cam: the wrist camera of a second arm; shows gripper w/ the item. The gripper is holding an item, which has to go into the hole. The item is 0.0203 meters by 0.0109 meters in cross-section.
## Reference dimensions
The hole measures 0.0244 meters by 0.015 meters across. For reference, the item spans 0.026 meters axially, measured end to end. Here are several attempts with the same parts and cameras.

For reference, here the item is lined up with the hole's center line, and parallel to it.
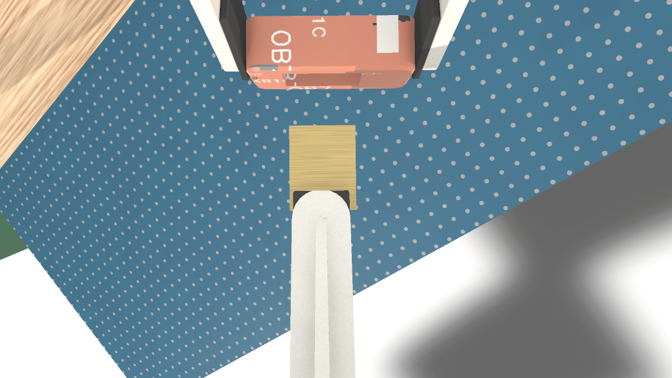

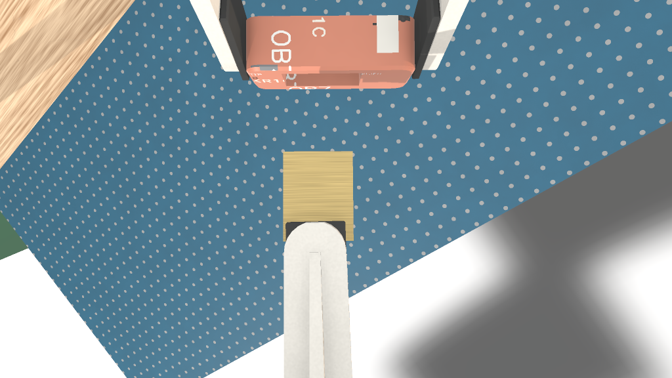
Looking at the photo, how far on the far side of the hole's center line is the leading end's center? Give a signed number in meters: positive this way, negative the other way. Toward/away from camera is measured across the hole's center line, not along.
-0.0066

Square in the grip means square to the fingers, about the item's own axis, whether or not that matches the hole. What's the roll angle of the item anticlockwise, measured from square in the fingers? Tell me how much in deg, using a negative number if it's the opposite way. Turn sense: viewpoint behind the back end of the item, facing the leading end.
-2.4

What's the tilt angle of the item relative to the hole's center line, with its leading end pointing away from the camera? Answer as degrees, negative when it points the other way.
2.4

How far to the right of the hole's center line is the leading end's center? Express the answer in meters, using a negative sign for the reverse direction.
-0.0014

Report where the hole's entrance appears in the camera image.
(322, 80)

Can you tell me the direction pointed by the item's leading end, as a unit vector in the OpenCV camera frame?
[-0.01, -1.00, 0.06]

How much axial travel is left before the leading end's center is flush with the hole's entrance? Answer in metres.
0.0243 m

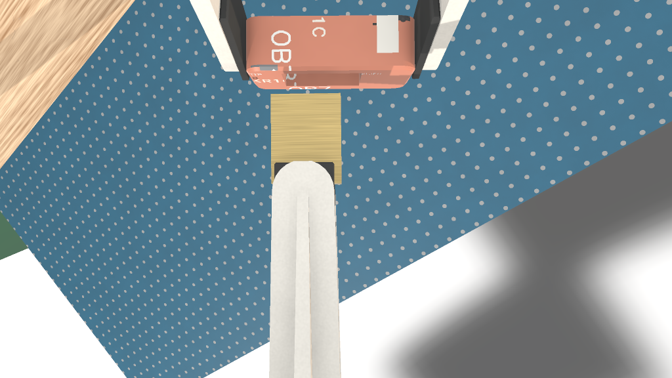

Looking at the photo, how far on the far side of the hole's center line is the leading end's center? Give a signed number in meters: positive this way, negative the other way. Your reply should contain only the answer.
-0.0078

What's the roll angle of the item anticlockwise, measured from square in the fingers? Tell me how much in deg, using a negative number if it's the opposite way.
0.0

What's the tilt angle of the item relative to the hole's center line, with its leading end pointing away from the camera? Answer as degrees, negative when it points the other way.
0.0

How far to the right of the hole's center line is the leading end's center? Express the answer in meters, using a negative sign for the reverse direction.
-0.0047

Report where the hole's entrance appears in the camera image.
(322, 80)

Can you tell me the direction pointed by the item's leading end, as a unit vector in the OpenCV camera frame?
[-0.01, -1.00, 0.02]

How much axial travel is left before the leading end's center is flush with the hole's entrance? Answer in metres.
0.0074 m

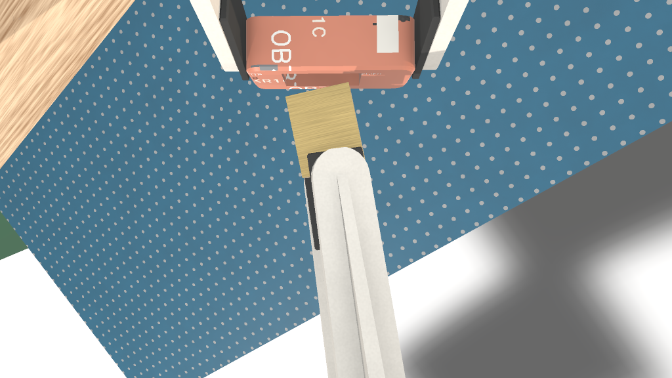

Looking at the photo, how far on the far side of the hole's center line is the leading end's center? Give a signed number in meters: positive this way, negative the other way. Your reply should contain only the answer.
0.0021

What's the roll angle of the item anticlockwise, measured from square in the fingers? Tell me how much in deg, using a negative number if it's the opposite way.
14.8

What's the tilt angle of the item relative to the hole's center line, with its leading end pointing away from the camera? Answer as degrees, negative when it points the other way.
-0.9

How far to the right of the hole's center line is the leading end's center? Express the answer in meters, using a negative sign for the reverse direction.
-0.0011

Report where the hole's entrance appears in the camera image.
(322, 80)

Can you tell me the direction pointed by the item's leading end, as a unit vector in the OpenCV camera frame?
[-0.21, -0.98, 0.00]

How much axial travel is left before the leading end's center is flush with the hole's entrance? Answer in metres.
0.0035 m

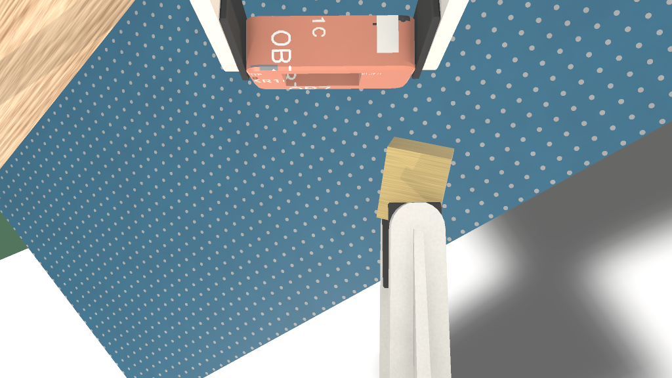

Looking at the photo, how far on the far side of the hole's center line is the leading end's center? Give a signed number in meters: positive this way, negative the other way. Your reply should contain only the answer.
0.0052

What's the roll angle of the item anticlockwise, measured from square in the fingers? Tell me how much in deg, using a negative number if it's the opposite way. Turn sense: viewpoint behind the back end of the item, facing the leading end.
16.0

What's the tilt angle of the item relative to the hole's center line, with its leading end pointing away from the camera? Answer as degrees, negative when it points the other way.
-26.7

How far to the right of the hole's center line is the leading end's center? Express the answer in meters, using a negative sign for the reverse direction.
0.0316

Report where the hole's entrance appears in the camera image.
(322, 80)

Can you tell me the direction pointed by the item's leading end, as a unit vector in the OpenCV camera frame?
[0.10, -0.89, -0.44]

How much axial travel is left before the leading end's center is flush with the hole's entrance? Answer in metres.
0.0217 m

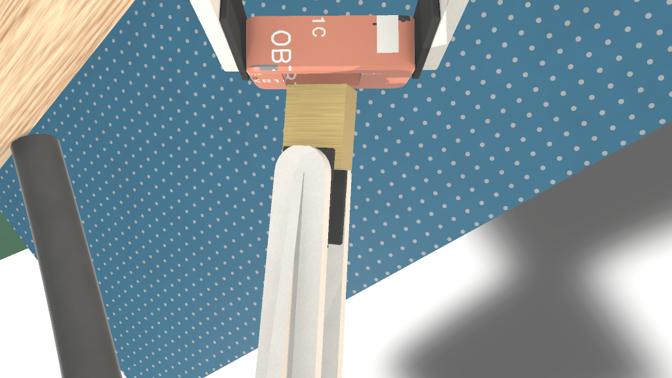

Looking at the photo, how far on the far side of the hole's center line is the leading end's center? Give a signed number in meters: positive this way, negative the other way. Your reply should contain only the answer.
0.0029

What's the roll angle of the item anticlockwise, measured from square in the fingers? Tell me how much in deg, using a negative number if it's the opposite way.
0.0

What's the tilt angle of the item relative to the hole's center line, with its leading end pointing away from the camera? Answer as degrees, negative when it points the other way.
-1.4

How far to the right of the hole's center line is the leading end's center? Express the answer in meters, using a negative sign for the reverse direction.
0.0001

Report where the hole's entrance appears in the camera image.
(322, 80)

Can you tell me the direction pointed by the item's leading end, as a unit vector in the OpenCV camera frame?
[0.07, -1.00, 0.00]

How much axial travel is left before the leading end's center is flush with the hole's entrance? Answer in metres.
0.0018 m

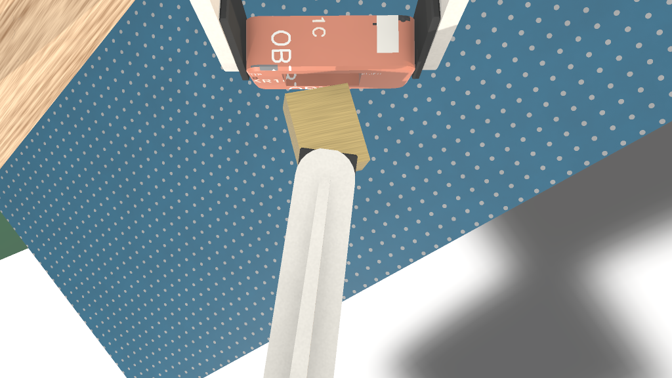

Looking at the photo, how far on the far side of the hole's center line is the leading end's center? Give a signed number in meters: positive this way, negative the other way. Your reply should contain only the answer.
0.0013

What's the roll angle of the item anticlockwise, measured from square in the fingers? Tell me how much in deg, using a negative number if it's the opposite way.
-12.7

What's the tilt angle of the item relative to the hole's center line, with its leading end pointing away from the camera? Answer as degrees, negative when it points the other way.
10.8

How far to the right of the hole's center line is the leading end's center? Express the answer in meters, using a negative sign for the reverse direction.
-0.0025

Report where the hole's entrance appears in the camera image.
(322, 80)

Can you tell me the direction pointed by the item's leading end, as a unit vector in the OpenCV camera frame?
[-0.26, -0.95, 0.19]

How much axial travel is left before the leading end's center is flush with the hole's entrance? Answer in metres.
0.0047 m

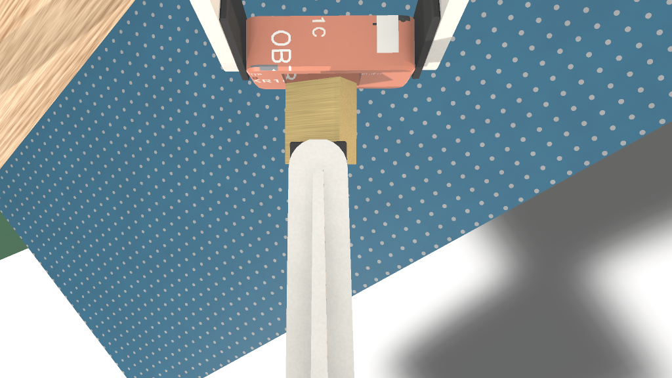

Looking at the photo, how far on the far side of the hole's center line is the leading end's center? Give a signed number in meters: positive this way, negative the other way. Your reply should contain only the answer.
0.0012

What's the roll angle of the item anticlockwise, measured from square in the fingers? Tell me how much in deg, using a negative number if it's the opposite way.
30.9

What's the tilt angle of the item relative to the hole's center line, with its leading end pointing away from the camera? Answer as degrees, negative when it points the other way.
-2.6

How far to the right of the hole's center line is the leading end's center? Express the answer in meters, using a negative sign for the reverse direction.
-0.0004

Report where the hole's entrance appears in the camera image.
(322, 80)

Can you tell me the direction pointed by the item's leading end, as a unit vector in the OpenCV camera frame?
[0.00, -1.00, -0.02]

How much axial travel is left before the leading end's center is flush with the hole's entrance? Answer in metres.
0.0007 m
